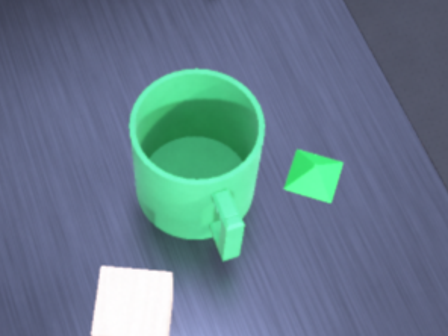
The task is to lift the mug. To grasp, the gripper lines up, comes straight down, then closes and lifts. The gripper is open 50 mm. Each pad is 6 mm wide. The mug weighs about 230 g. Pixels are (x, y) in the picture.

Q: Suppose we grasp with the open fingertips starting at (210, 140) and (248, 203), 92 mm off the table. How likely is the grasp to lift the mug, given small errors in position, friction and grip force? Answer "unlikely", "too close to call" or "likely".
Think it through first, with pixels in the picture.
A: Way in: clear.
Between the pads: nothing. They close 9 mm short of it.
Answer: unlikely
